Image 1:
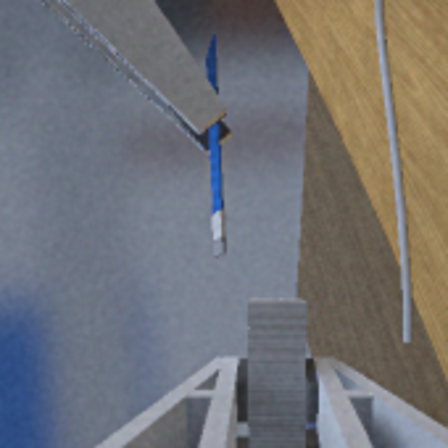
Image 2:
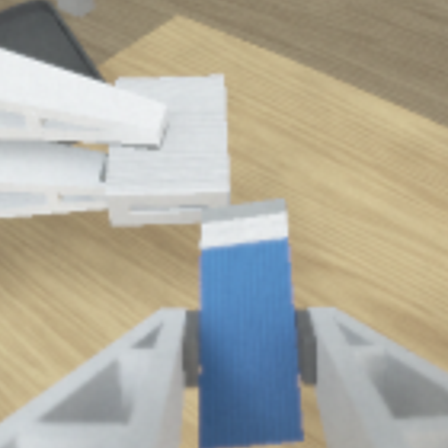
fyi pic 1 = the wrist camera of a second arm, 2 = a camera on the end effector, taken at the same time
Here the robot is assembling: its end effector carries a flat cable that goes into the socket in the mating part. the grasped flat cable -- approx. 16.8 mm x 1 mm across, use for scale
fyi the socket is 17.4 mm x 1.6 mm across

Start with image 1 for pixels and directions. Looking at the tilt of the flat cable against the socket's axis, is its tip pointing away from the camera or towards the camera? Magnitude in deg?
1.5 degrees away

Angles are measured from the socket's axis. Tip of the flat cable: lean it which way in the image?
Left

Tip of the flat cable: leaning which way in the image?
Right

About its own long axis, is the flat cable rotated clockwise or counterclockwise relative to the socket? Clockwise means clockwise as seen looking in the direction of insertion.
Counterclockwise

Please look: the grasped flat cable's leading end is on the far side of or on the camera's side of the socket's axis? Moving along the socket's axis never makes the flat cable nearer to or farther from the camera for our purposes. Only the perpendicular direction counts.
Far side

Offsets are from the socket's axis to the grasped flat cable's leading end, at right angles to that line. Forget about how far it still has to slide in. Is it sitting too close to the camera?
No

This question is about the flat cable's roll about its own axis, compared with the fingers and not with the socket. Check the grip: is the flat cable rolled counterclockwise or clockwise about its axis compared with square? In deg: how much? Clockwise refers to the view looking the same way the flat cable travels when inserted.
10.6 degrees counterclockwise
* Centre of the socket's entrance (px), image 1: [275, 299]
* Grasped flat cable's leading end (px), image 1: [220, 255]
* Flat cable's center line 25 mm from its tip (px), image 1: [215, 151]
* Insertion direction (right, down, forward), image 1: [0.00, 1.00, -0.02]
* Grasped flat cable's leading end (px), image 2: [243, 205]
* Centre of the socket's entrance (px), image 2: [168, 209]
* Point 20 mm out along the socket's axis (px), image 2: [167, 284]
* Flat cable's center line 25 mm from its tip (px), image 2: [246, 307]
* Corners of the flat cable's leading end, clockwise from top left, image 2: [201, 209], [284, 197], [285, 201], [202, 212]
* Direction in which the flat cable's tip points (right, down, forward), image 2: [-0.03, -0.73, 0.68]
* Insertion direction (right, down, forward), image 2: [-0.06, -0.77, 0.64]
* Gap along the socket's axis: 10 mm
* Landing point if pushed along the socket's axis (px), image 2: [240, 167]
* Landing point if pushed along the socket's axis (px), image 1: [220, 298]

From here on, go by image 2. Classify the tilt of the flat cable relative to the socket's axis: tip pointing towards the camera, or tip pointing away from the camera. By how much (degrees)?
3.1 degrees away

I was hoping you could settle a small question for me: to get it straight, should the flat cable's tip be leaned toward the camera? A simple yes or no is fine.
Yes

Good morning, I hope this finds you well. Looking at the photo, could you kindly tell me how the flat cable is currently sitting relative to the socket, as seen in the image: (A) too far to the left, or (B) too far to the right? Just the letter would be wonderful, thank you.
B

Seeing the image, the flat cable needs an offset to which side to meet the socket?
The left
